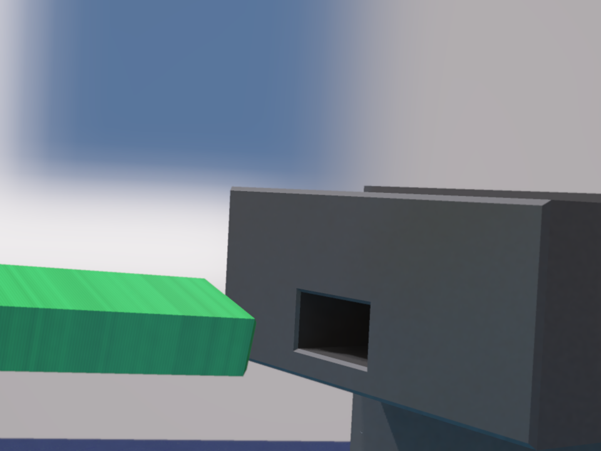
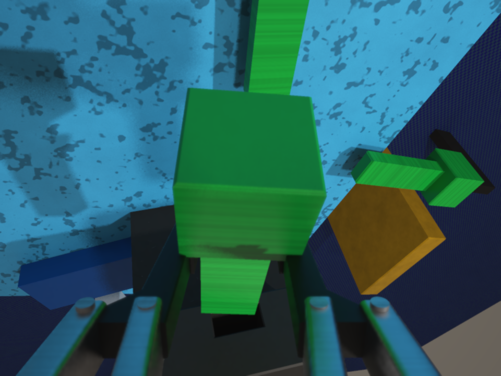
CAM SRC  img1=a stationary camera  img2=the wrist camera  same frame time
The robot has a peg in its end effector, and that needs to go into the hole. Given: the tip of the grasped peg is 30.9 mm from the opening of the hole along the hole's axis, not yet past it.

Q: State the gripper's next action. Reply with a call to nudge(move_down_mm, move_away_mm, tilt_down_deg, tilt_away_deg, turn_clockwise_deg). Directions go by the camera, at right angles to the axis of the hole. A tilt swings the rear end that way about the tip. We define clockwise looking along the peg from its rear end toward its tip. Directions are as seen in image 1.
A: nudge(1.2, 5.0, 4, -4, -12)
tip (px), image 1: (227, 325)
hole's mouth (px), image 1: (330, 327)
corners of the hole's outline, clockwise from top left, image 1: (298, 291), (368, 304), (365, 367), (295, 348)
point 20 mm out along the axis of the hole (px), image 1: (258, 329)
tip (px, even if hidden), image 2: (228, 302)
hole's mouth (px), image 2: (237, 319)
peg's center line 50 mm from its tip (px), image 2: (234, 259)
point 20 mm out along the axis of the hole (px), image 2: (236, 305)
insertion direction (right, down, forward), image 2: [-0.01, 0.64, 0.77]
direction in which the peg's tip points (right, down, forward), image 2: [-0.10, 0.61, 0.79]
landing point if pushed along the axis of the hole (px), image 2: (230, 324)
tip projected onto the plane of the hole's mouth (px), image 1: (341, 322)
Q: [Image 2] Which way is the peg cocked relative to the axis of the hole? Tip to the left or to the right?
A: left
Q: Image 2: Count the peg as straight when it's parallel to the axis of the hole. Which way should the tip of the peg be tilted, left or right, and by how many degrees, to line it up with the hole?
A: Right, 4.7 degrees
